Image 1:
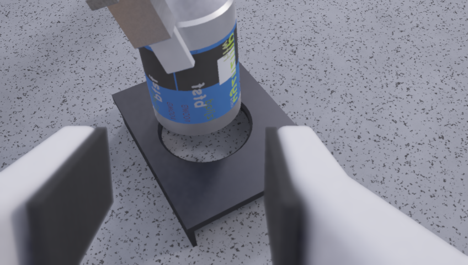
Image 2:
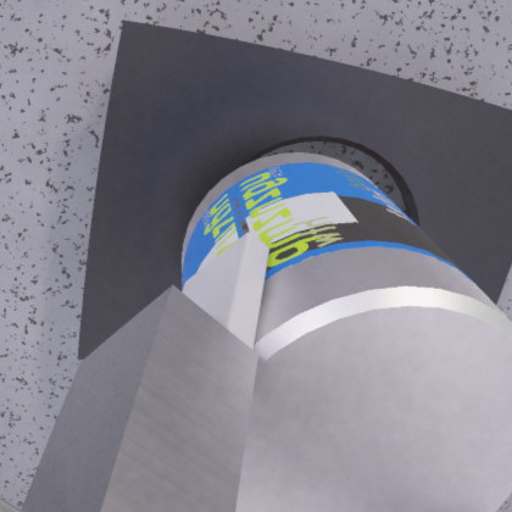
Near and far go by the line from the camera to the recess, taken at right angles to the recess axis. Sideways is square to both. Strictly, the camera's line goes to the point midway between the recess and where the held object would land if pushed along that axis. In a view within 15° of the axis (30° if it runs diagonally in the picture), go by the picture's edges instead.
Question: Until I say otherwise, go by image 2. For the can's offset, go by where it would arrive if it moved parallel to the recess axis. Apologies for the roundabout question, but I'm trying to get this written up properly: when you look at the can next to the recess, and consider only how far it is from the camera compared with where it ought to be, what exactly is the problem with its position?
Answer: It's too close to the camera
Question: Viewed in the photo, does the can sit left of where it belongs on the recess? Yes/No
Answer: Yes
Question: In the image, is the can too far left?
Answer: Yes
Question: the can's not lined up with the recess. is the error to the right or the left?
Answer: to the left
